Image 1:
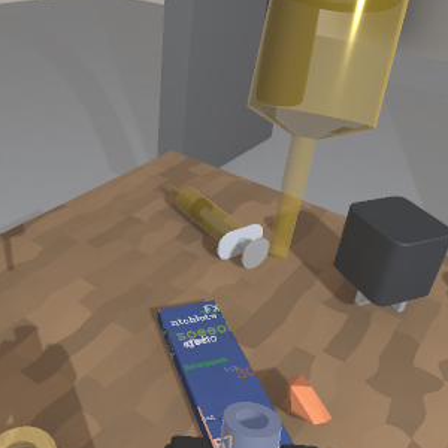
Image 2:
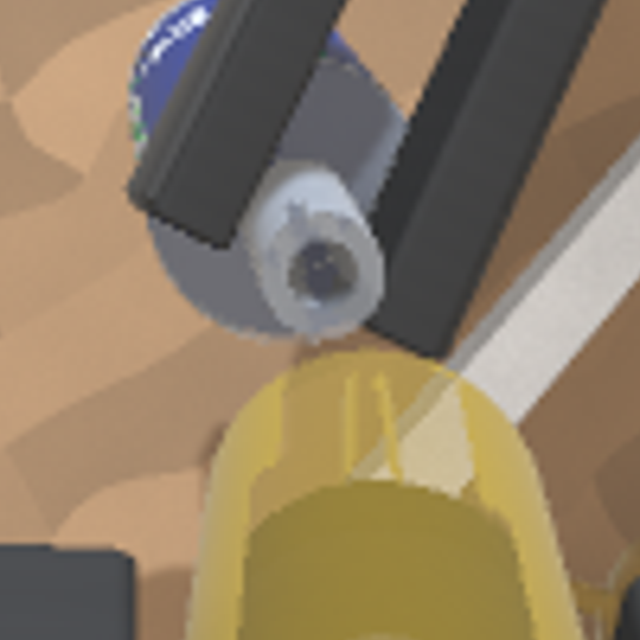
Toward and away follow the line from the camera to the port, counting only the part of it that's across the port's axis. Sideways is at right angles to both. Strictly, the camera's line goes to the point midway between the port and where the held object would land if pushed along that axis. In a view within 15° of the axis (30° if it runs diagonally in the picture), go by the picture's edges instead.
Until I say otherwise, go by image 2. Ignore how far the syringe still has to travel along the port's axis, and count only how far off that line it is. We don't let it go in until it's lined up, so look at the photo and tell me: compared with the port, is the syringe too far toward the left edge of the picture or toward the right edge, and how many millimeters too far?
Toward the left edge, 1 mm

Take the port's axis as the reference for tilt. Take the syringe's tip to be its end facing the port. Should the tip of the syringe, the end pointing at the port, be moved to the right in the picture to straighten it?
No

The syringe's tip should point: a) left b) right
a

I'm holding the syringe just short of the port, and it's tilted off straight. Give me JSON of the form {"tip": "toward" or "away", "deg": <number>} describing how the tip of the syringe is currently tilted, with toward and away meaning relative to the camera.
{"tip": "away", "deg": 3}
